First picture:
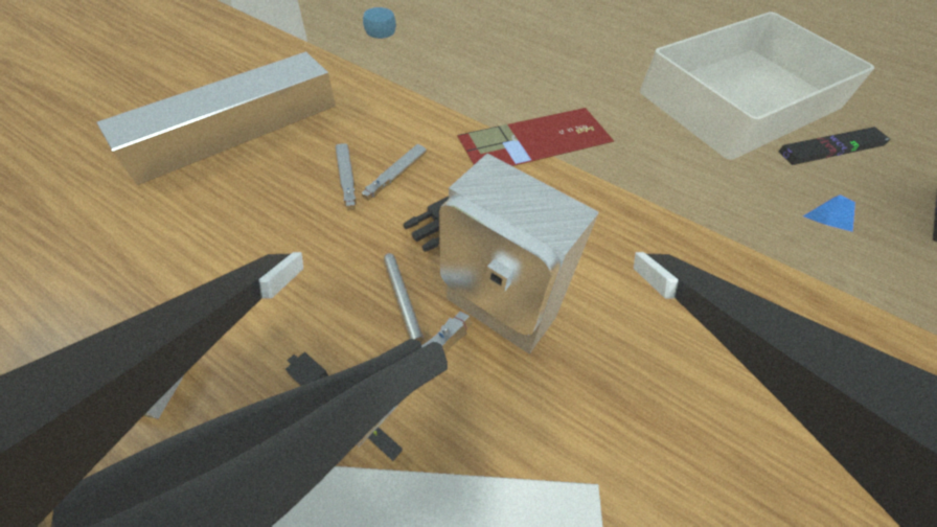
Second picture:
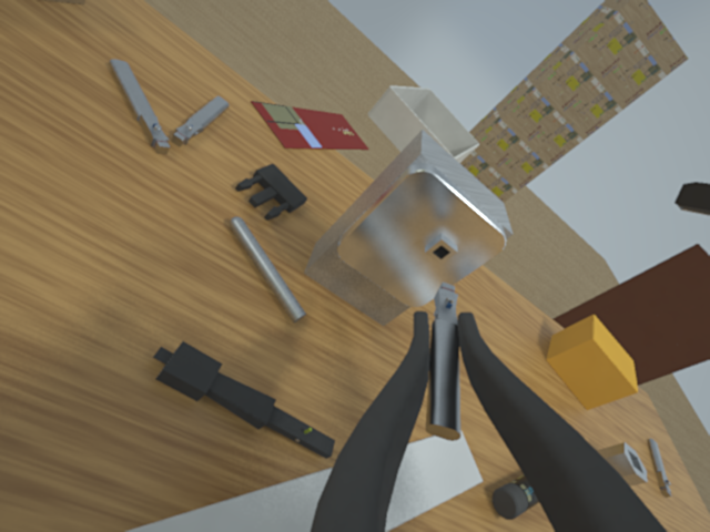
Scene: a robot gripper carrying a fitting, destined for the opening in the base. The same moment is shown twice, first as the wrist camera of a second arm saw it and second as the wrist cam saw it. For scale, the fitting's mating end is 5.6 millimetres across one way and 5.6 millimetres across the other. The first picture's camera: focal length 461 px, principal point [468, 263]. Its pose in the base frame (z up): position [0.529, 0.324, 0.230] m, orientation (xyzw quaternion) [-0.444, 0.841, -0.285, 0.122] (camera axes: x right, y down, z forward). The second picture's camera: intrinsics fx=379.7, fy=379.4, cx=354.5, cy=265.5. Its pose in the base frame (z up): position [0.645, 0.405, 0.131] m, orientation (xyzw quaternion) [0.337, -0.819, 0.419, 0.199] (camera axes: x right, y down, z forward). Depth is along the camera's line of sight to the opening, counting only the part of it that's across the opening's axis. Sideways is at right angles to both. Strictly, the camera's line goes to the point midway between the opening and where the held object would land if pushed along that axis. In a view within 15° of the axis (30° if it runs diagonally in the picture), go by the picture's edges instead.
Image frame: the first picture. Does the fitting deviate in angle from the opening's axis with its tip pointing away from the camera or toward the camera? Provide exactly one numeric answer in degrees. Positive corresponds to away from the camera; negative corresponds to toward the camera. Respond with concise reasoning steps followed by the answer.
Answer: Tip at [466, 317]
10 mm back along its center line: [450, 333]
If it were straight, that would be at [451, 334]
The difference has a component of 0.2 px away from the camera
At about 0.9 px/mm, that's 0.2 / 0.9 = 0.2 mm
Its back end leans asin(0.2 / 10) = 1° that way, so its tip points toward the camera
=> -1

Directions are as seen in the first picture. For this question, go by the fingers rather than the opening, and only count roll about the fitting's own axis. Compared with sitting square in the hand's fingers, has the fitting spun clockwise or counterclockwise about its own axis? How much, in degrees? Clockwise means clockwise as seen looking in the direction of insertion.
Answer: Clockwise, 20°

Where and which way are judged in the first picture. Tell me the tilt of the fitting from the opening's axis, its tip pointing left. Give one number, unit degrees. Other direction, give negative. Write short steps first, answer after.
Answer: Tip at [466, 317]
10 mm back along its center line: [450, 333]
If it were straight, that would be at [451, 334]
The difference has a component of 1.3 px left
At about 2.4 px/mm, that's 1.3 / 2.4 = 0.5 mm
Its back end leans asin(0.5 / 10) = 3° that way, so its tip points right
=> -3

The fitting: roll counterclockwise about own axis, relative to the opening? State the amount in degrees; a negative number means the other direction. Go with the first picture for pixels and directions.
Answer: 24
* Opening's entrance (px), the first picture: [496, 279]
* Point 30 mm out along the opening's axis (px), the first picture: [456, 325]
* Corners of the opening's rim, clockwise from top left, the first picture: [491, 271], [502, 278], [501, 286], [489, 279]
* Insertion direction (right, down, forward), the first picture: [0.59, -0.63, 0.50]
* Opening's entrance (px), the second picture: [441, 252]
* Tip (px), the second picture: [446, 288]
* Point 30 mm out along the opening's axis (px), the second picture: [443, 295]
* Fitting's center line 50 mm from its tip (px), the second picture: [444, 388]
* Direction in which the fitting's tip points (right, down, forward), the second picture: [0.20, -0.60, 0.78]
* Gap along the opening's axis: 24.8 mm
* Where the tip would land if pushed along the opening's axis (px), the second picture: [444, 253]
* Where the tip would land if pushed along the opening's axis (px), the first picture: [498, 280]
